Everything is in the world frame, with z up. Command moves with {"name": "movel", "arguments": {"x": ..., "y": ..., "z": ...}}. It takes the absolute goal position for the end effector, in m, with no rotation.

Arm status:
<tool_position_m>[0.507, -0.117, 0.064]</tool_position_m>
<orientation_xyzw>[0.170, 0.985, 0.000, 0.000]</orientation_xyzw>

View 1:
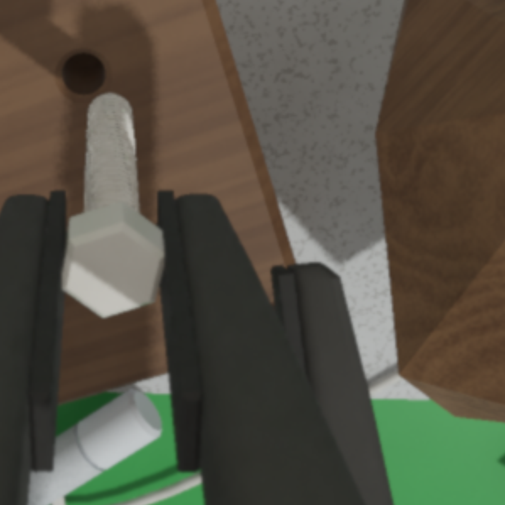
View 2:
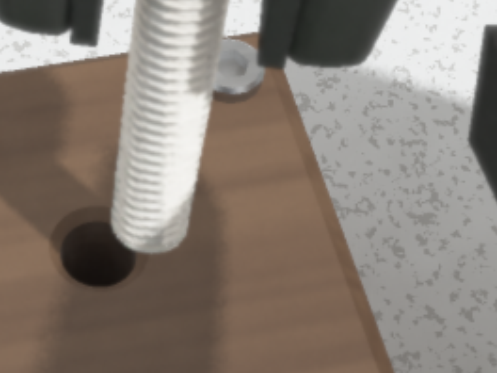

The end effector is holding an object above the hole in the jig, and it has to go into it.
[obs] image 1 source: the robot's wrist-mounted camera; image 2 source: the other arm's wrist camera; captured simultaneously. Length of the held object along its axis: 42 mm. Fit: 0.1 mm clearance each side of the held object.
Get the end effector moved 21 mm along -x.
{"name": "movel", "arguments": {"x": 0.486, "y": -0.117, "z": 0.064}}
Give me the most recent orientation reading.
[0.170, 0.985, 0.000, 0.000]
